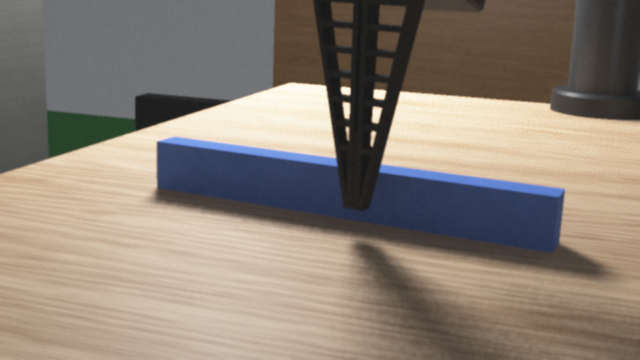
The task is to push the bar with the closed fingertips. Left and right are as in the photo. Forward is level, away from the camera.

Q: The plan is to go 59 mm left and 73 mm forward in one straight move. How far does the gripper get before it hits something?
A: About 36 mm
